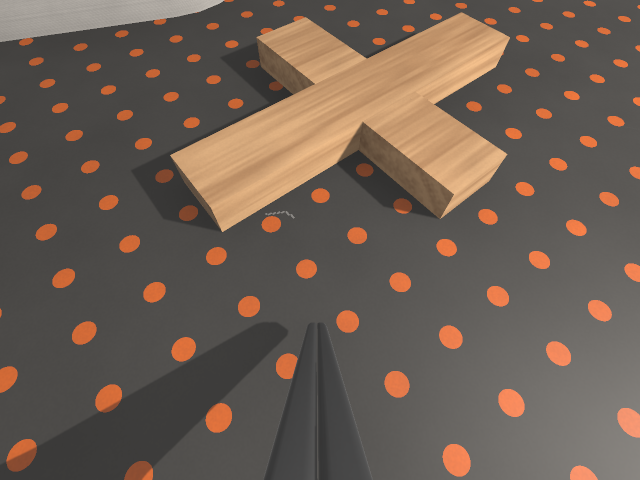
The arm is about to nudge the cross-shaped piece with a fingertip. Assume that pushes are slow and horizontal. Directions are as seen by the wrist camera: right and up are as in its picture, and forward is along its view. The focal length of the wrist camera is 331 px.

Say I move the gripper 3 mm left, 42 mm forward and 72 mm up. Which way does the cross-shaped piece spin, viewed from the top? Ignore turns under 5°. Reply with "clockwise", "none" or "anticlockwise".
clockwise
